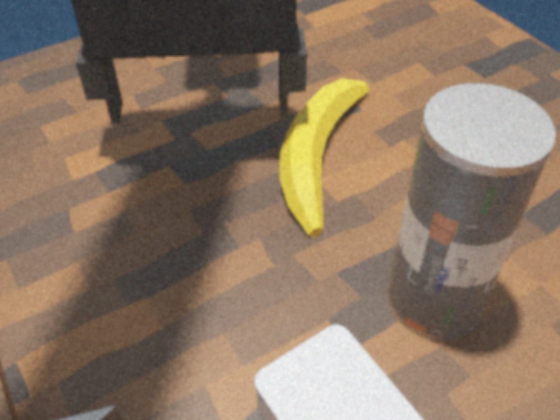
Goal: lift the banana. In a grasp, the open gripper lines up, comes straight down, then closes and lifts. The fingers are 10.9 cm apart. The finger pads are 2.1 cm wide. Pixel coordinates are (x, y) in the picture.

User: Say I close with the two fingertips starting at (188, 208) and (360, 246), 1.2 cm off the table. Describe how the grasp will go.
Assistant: The fingers miss it, and close on air.
